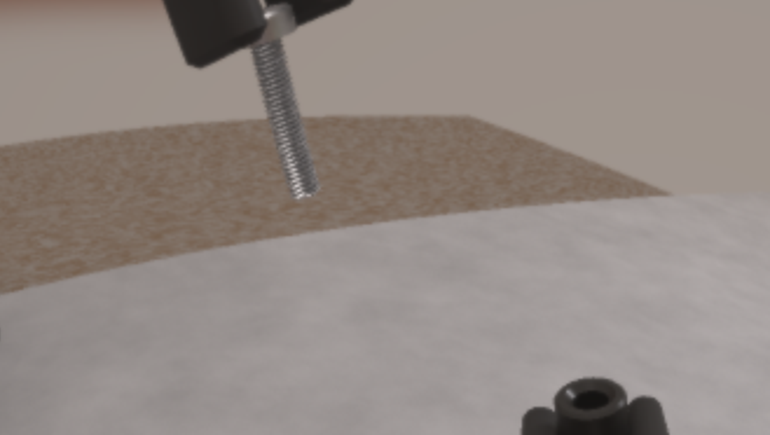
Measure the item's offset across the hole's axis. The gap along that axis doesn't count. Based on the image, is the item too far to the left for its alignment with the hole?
Yes
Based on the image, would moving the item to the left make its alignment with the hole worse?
Yes
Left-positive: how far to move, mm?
-28.9 mm
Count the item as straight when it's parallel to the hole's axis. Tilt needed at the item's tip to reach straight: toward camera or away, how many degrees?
Toward, 6°
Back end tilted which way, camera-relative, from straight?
Toward the camera.
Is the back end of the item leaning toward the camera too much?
Yes
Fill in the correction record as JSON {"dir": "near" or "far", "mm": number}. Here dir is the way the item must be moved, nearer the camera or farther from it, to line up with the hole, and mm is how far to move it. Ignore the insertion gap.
{"dir": "near", "mm": 17.5}
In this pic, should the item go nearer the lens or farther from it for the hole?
Nearer
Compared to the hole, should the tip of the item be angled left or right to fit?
Left.
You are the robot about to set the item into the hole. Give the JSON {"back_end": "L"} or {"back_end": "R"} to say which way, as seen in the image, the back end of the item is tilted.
{"back_end": "L"}
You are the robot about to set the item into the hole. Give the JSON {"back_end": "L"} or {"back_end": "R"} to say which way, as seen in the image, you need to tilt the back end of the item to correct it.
{"back_end": "R"}
